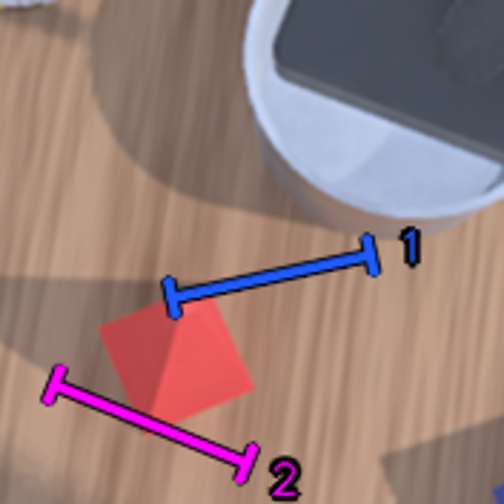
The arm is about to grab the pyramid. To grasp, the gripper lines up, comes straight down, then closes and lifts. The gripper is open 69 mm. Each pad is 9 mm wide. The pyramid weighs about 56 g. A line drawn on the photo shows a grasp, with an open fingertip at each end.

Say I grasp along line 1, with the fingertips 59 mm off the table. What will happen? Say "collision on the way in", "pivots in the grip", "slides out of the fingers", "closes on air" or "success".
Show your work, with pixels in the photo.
Open fingertips: (171, 297) and (370, 255)
Way in: a finger hits the pyramid at (176, 298).
Answer: collision on the way in
